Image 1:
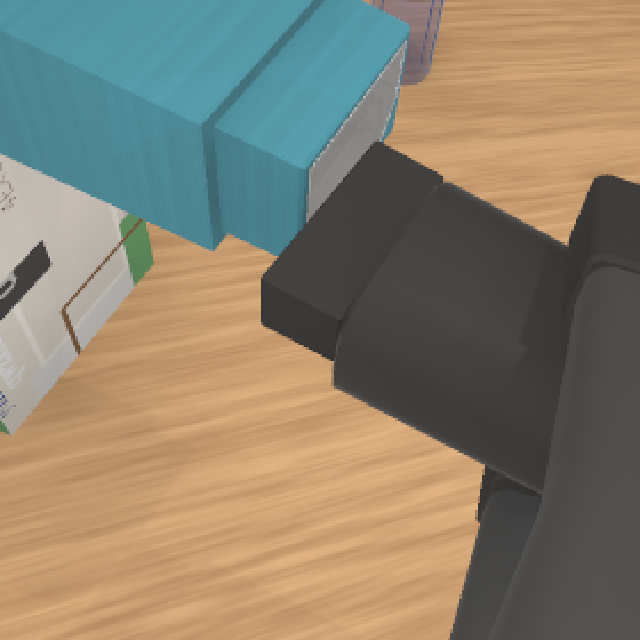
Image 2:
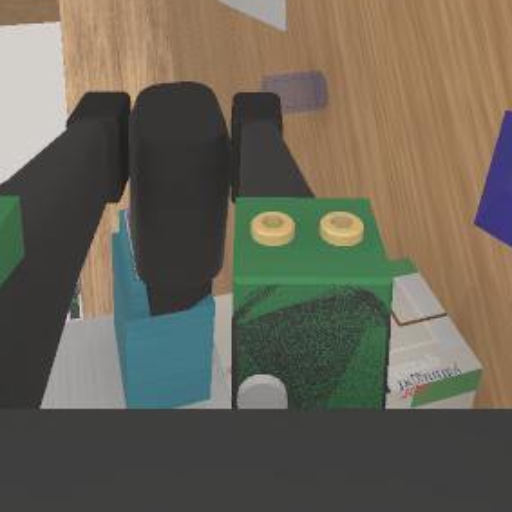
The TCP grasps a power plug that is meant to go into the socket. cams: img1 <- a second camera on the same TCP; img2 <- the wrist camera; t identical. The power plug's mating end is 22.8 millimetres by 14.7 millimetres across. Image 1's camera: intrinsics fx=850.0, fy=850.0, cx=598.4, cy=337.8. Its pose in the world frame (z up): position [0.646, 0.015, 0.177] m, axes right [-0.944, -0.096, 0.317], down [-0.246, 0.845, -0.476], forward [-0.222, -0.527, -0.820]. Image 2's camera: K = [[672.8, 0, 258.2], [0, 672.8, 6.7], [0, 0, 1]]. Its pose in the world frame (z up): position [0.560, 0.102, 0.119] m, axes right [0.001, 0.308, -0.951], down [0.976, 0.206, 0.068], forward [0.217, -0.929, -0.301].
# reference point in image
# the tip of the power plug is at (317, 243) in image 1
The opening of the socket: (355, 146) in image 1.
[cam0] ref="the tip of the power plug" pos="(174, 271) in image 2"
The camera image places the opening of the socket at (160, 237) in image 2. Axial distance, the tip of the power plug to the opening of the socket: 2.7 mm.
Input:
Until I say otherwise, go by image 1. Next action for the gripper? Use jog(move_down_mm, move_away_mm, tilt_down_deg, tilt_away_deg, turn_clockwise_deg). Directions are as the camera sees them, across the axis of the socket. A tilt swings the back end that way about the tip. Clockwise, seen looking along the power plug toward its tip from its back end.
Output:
jog(-12.2, 7.9, -3, 2, -1)
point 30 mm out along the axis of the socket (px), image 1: (578, 253)
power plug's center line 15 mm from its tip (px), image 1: (436, 306)
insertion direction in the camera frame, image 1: [-0.90, -0.42, -0.10]
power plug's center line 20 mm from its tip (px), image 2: (176, 210)
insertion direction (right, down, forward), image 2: [-0.07, 0.91, 0.42]
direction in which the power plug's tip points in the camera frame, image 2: [-0.08, 0.88, 0.47]
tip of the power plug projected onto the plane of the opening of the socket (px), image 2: (174, 279)
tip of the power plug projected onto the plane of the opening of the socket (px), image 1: (295, 233)
